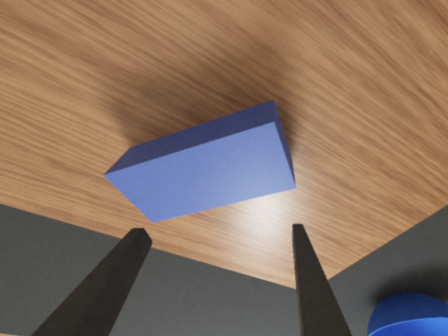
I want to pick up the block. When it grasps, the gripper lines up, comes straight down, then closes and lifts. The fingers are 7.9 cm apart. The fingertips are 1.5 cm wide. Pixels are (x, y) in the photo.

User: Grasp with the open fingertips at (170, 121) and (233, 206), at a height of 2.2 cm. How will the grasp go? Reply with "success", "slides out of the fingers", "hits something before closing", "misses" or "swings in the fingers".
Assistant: success
